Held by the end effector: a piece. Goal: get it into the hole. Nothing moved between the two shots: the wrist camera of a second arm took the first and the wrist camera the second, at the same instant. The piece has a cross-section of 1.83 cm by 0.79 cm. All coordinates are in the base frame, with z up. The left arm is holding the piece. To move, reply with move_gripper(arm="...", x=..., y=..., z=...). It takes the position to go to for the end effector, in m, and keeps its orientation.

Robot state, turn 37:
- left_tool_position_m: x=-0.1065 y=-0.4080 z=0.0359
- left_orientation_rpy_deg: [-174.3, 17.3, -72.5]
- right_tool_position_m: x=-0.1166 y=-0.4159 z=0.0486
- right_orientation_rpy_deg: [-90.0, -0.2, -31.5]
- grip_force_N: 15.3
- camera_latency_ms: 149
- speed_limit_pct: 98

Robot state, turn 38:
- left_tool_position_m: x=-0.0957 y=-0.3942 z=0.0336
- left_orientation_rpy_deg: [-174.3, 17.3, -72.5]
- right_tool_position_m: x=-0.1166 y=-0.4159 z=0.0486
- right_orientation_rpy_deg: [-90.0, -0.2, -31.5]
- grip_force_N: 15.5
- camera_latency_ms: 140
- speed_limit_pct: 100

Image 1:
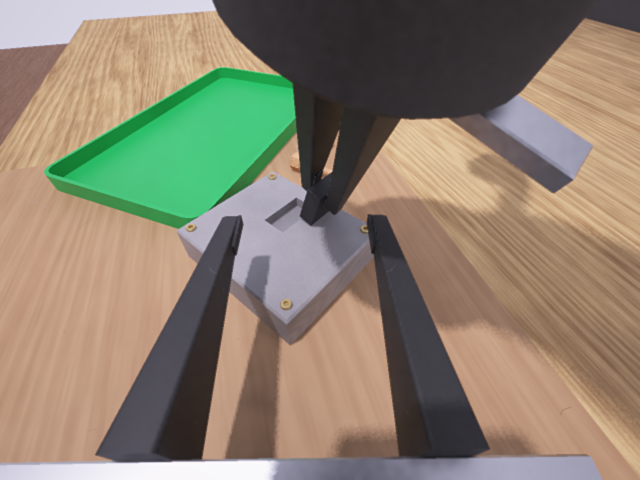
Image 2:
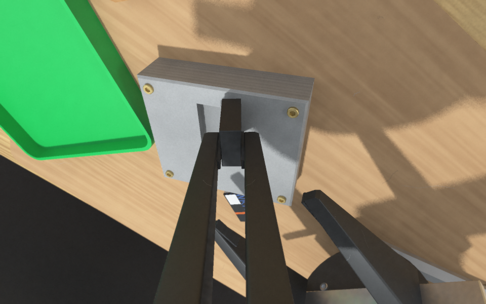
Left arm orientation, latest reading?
[-174.3, 17.3, -72.5]

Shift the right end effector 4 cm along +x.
move_gripper(arm="right", x=-0.0766, y=-0.4159, z=0.0486)

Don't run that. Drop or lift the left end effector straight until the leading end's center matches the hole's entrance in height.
move_gripper(arm="left", x=-0.0957, y=-0.3942, z=0.0322)
